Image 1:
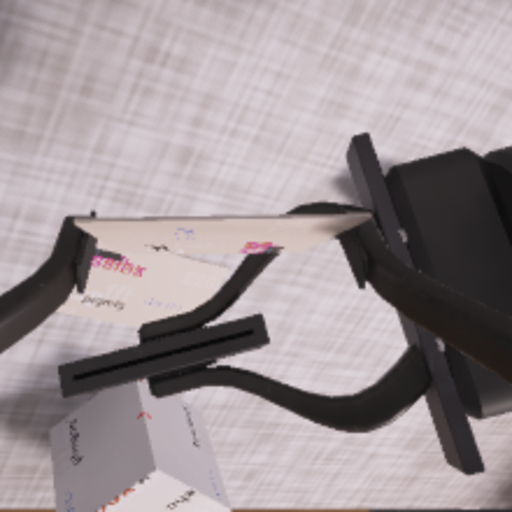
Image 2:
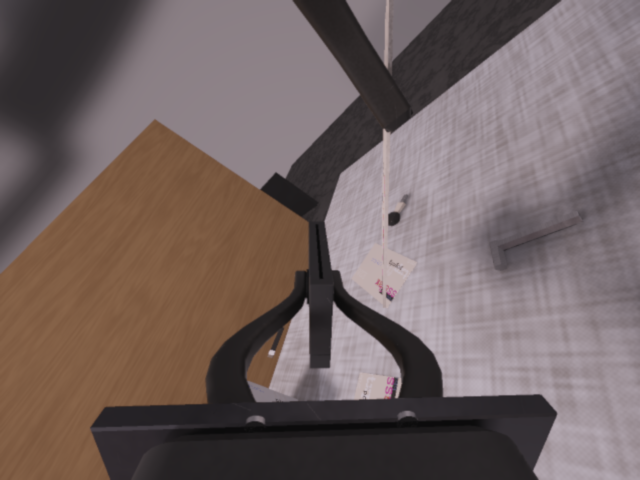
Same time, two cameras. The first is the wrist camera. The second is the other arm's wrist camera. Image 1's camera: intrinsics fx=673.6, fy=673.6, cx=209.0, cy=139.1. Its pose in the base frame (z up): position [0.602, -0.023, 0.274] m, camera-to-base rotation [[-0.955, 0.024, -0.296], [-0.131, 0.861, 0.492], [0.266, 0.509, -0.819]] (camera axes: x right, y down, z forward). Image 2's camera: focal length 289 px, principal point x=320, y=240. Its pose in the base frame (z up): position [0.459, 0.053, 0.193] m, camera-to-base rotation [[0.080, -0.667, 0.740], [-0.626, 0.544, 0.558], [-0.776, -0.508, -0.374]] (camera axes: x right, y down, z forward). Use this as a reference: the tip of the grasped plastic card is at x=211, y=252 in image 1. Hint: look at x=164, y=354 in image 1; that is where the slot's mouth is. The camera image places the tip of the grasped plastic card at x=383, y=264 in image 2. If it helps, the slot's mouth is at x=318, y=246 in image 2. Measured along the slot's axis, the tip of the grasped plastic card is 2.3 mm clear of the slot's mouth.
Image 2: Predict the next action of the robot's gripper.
Swing the grasped plastic card's back end 5° right, pivoting on its tip. Roll it 13° counterclockwise, as seen from its back end. Shift the grasped plastic card 0.0284 m left and 0.0163 m to the far side. Then guide it straight in.
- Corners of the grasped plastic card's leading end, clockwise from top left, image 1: x=127, y=252, x=295, y=249, x=295, y=252, x=127, y=255
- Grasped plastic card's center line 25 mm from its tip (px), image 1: x=214, y=245
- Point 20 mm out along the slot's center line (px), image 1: x=159, y=353
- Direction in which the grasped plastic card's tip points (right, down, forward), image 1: [-0.02, 0.24, 0.97]
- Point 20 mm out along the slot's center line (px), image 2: x=319, y=206
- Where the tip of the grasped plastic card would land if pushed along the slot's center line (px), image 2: x=382, y=269
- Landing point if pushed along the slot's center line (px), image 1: x=211, y=253

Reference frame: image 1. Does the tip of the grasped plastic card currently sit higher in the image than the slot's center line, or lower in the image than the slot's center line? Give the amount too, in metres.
0.0296 m higher
